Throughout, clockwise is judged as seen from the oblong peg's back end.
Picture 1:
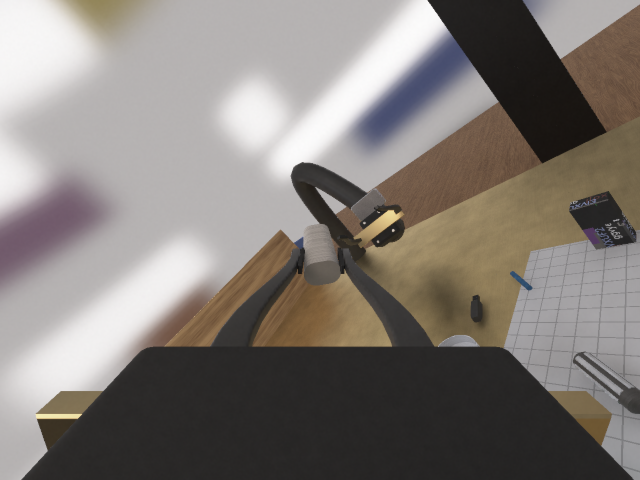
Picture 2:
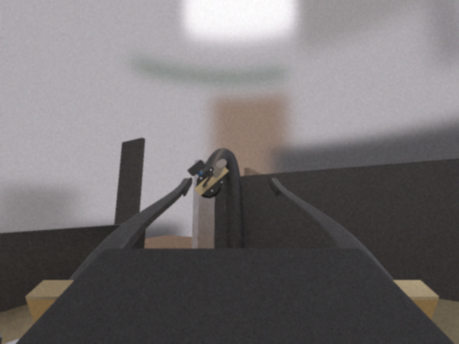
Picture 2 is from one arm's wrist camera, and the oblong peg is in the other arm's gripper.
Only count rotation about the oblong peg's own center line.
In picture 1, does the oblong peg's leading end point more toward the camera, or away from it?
Away
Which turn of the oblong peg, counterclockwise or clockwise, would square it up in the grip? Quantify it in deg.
9° clockwise
